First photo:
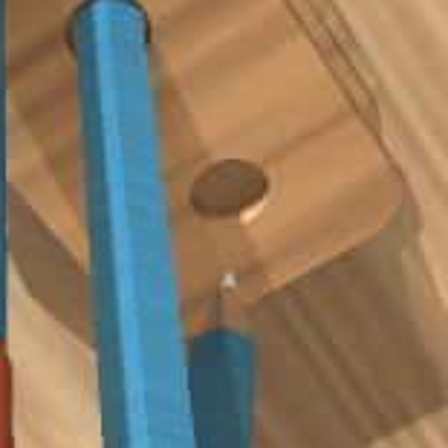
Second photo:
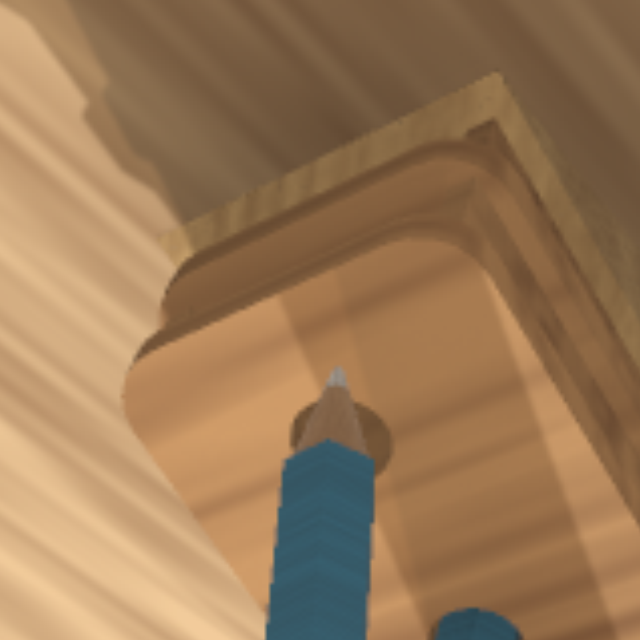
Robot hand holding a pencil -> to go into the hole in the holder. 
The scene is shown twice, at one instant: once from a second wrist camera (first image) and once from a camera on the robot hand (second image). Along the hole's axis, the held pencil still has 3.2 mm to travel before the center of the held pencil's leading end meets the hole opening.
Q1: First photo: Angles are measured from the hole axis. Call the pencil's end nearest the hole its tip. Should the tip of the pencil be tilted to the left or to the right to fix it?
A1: The tip should be tilted to the left.
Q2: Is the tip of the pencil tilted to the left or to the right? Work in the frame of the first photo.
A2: The tip is tilted to the right.
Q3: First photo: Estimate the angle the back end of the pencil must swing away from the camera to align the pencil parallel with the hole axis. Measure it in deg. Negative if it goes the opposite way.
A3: +2.9
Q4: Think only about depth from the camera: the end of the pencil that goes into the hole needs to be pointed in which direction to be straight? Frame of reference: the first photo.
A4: Toward the camera
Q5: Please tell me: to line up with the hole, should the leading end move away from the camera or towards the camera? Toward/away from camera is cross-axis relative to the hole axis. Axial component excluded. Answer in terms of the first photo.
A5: Towards
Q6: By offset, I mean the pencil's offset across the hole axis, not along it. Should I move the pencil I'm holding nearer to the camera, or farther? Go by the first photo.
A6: I should move it nearer.
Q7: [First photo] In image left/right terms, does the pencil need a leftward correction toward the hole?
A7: No
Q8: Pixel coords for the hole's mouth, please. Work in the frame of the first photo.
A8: x=230, y=193
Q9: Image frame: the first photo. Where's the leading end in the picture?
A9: x=229, y=274
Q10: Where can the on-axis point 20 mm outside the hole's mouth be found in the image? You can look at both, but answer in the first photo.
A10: x=247, y=294
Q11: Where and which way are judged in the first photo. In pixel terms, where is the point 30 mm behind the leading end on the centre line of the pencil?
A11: x=217, y=432
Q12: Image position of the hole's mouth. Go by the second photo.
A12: x=340, y=442
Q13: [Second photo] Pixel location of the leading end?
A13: x=338, y=370
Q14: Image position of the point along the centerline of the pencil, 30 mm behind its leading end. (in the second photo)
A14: x=320, y=589
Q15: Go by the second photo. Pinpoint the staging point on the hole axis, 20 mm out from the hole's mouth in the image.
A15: x=296, y=573
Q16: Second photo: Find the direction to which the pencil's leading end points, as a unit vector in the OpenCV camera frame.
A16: [0.12, -0.71, 0.70]
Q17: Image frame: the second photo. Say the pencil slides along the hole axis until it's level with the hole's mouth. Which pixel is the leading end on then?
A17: x=345, y=351
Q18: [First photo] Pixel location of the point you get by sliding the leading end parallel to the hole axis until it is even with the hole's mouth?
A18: x=227, y=259
